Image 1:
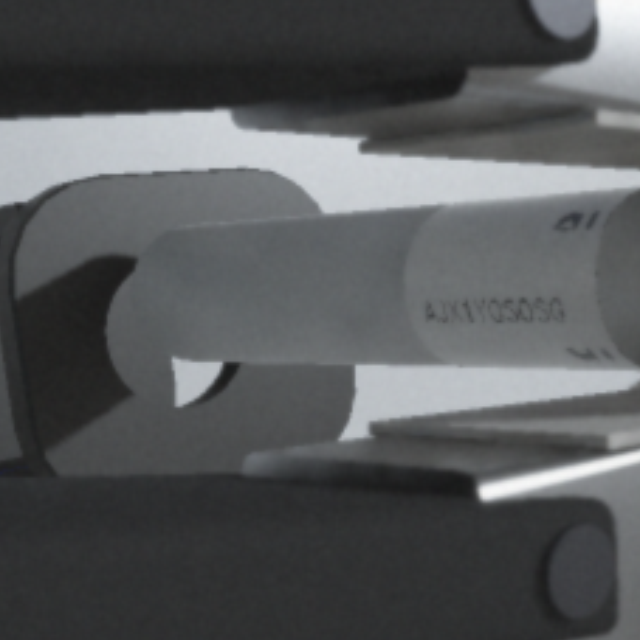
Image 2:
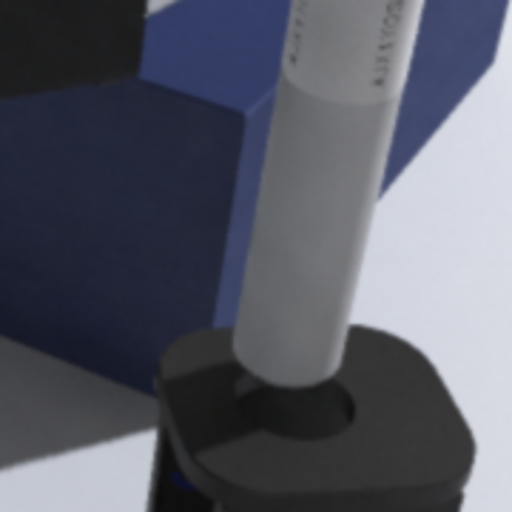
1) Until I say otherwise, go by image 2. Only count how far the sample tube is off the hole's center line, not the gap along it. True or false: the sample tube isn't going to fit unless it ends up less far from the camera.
True
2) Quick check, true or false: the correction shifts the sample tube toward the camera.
True
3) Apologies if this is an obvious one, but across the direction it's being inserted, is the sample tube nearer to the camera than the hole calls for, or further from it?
further
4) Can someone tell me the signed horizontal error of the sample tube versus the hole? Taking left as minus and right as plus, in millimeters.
-2.3 mm
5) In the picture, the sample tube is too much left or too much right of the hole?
Too much left
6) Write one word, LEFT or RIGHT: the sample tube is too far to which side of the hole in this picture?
LEFT
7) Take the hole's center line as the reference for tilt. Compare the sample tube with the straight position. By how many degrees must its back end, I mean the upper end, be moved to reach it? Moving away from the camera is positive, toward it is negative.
+3.7°
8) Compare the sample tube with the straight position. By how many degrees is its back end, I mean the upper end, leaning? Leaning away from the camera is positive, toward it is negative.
-3.7°
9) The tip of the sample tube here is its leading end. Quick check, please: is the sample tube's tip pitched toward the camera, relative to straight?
No
